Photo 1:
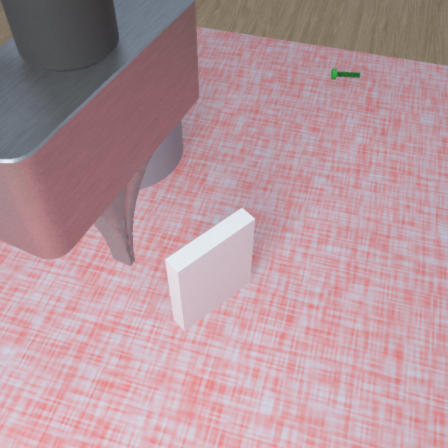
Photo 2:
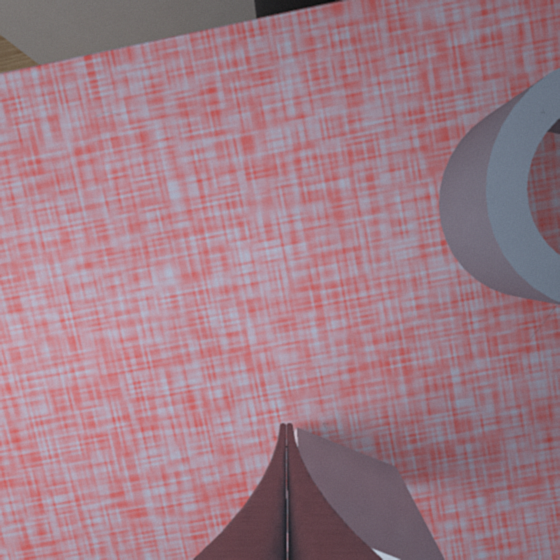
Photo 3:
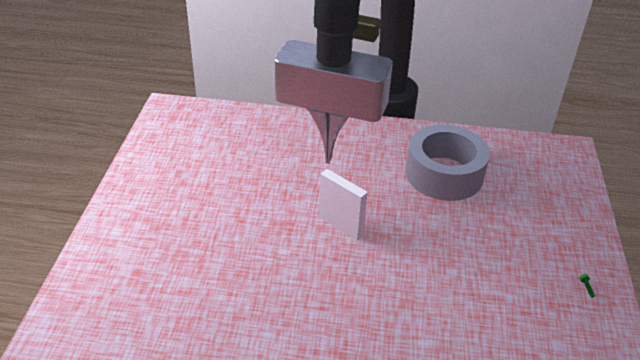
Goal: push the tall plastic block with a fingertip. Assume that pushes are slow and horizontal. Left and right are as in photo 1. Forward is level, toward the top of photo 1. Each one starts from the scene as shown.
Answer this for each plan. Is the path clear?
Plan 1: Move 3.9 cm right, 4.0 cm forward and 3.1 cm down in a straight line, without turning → Yes.
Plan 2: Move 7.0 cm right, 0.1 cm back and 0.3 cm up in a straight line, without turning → No.
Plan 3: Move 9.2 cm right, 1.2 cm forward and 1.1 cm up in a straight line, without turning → No.
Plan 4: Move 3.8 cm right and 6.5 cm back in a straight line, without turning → Yes.
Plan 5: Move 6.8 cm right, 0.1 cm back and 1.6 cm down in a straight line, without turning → No.
